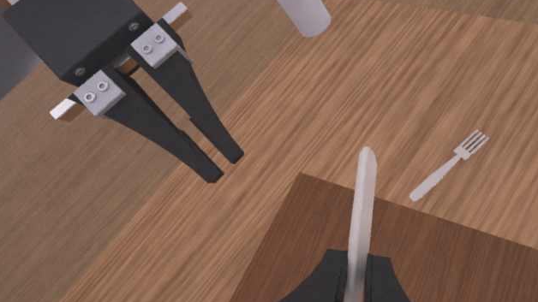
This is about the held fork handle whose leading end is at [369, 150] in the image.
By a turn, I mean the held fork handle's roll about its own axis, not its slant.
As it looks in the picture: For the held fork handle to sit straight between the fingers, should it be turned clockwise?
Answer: yes
